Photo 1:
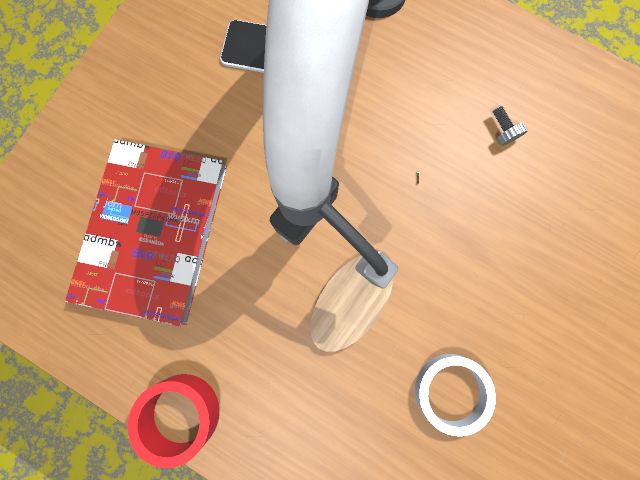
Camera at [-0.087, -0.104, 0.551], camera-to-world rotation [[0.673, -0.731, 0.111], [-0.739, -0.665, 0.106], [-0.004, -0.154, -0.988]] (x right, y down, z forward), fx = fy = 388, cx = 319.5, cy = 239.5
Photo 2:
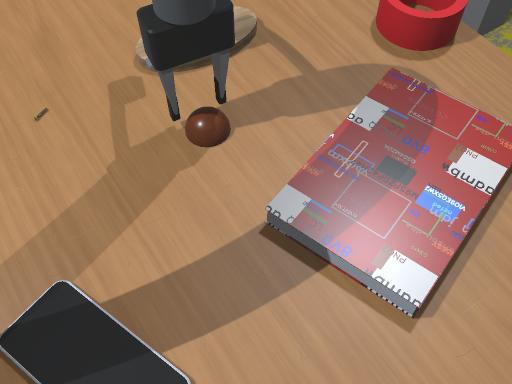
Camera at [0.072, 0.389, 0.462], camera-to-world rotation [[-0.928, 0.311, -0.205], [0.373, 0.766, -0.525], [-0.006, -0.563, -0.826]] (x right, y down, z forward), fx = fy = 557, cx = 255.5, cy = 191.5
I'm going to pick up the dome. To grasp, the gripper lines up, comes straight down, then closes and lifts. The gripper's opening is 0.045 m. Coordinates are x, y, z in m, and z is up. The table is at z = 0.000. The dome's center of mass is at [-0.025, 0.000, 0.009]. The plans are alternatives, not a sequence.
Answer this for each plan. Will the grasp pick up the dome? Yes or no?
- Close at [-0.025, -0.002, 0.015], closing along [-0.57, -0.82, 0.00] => No
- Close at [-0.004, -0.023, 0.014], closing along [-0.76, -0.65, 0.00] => No
